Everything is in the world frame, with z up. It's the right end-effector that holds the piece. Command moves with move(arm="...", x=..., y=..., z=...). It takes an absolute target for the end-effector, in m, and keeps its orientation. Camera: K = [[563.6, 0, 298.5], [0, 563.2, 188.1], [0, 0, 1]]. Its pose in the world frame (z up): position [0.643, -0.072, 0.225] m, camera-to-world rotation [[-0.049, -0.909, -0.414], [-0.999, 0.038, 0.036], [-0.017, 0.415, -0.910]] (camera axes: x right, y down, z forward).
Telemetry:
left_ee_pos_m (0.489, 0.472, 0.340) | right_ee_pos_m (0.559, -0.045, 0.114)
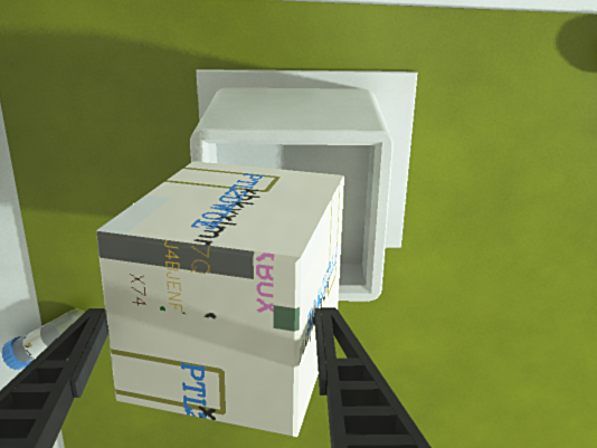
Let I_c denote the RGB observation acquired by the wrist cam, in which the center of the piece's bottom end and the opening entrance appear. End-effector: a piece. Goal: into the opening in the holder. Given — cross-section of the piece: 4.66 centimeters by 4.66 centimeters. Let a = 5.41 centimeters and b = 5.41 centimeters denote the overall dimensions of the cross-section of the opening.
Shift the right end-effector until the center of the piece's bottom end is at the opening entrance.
move(arm="right", x=0.556, y=-0.052, z=0.098)
